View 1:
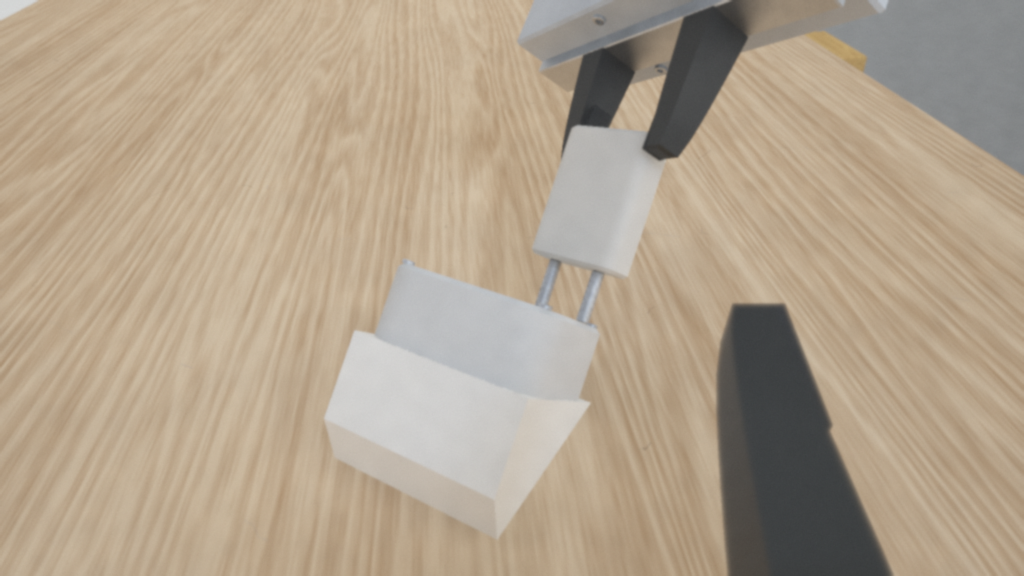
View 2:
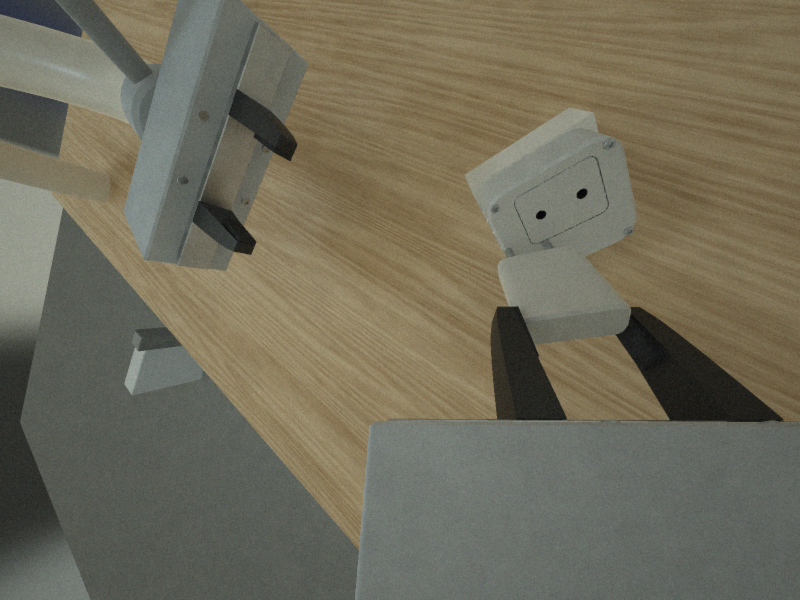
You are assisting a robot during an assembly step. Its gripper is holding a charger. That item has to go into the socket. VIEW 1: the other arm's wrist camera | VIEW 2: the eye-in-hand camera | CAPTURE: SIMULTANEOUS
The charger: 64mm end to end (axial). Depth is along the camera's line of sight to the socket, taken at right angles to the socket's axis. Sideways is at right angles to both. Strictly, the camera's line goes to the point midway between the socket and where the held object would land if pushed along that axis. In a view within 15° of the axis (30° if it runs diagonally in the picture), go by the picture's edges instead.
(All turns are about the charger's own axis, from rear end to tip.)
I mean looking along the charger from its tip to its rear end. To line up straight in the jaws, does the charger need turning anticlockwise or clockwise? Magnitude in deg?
17° anticlockwise
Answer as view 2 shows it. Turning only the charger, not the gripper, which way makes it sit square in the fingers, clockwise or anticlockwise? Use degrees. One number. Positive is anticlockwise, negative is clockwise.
-17
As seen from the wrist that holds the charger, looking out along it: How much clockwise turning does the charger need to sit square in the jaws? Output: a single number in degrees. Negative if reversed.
17
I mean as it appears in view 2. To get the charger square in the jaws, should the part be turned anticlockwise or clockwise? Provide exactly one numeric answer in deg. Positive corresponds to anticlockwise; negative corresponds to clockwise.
-17
